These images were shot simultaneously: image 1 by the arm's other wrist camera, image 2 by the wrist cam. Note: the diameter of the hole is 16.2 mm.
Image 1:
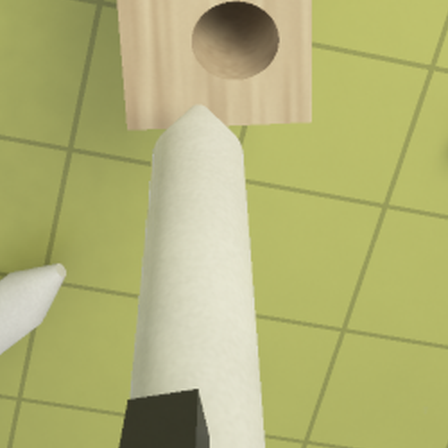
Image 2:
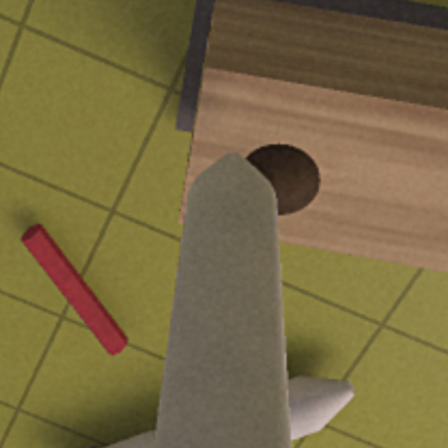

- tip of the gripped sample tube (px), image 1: (198,113)
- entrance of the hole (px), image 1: (235,41)
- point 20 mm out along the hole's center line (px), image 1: (239,99)
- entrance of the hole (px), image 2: (278,180)
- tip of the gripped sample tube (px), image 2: (233,160)
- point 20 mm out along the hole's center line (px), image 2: (282,243)
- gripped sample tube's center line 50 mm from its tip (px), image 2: (225,375)
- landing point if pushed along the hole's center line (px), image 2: (234,139)
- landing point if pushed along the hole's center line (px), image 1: (198,90)
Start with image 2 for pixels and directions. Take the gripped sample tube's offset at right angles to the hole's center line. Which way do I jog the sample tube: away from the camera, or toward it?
away
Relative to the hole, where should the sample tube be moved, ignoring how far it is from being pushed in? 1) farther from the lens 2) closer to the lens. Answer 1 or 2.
1
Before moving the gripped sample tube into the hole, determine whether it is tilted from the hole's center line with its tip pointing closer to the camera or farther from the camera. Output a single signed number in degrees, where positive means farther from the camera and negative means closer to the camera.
0
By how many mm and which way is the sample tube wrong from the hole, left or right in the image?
8 mm left
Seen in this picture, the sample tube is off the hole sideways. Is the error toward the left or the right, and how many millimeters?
Toward the left, 8 mm
